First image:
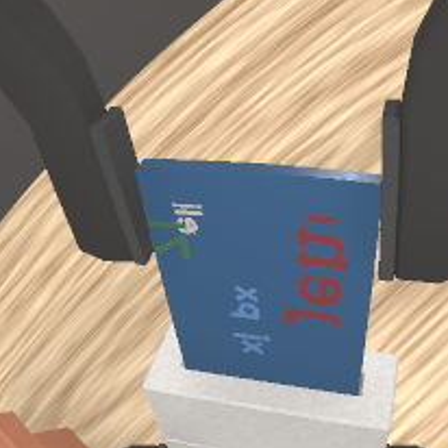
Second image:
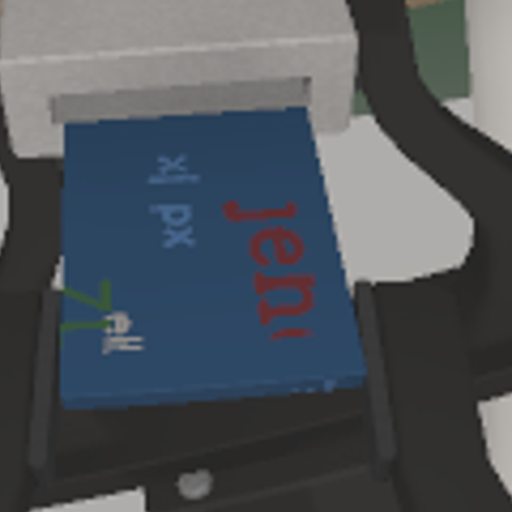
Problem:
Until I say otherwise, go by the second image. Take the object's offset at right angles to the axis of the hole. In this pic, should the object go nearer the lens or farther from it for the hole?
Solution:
Nearer
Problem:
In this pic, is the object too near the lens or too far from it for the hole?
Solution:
Too far
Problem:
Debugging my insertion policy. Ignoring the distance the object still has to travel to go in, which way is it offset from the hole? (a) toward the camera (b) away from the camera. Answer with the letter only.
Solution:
b
